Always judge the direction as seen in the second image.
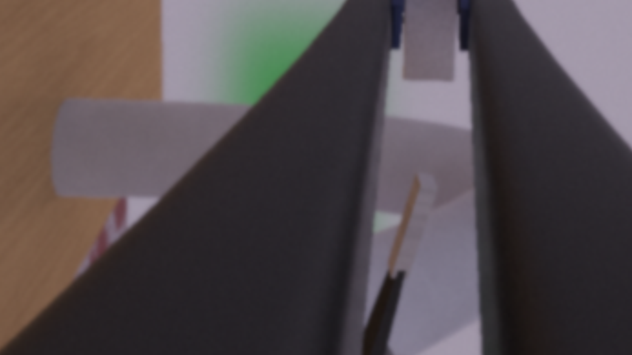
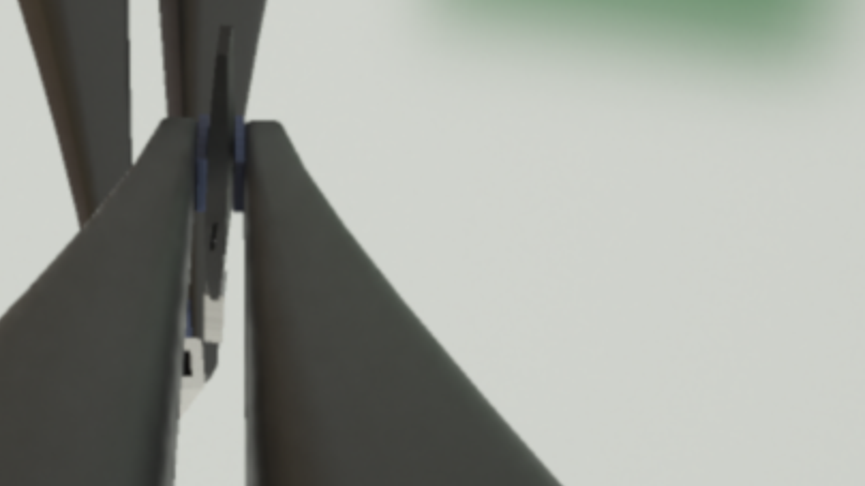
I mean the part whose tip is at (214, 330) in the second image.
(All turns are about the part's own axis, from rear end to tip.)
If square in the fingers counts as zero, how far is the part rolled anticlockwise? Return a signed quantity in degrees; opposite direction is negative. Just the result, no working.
-5
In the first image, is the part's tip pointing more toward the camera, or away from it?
toward
